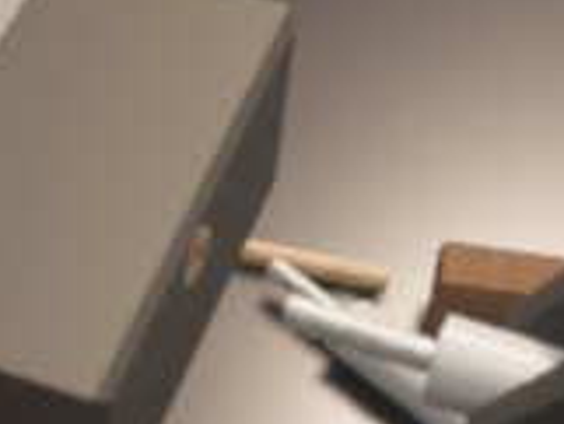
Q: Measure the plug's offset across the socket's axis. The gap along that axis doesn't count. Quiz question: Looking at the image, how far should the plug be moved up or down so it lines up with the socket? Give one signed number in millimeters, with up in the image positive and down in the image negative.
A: +3 mm

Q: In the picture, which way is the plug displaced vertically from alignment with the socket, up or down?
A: Down

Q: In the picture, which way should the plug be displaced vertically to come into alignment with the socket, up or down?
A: Up

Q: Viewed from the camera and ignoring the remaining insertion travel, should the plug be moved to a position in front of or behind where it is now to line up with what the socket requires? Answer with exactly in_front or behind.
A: in_front

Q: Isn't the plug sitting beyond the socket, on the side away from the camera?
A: Yes

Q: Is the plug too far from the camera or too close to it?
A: Too far from the camera, by 5 mm.
